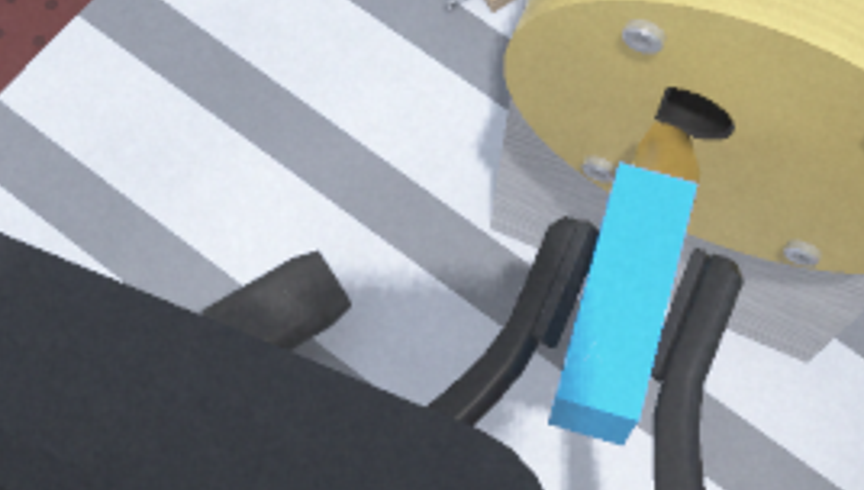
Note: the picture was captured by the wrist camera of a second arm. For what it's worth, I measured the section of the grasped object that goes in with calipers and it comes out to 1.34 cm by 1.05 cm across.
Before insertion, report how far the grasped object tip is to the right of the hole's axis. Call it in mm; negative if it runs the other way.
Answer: -2.0
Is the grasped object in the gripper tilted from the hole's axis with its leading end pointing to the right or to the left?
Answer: left
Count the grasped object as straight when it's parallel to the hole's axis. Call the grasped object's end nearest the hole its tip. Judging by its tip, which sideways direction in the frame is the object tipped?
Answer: Left
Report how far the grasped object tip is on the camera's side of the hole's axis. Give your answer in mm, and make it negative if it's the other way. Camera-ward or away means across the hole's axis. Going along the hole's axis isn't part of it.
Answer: 2.0
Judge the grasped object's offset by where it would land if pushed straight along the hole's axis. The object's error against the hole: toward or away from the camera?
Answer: Toward
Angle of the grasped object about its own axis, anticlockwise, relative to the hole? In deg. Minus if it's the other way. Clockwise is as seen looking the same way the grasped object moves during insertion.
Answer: 1
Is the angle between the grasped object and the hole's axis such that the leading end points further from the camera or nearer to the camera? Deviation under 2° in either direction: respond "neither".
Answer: neither
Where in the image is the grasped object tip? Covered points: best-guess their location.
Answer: (665, 135)
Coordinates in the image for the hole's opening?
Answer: (688, 114)
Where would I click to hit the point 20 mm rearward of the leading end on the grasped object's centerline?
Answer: (634, 253)
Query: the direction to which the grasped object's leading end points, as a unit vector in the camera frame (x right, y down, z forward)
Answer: [0.28, -0.89, 0.35]
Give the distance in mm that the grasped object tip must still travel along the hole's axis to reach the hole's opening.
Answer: 5.9 mm
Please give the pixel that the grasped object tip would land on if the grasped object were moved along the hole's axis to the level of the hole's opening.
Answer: (678, 103)
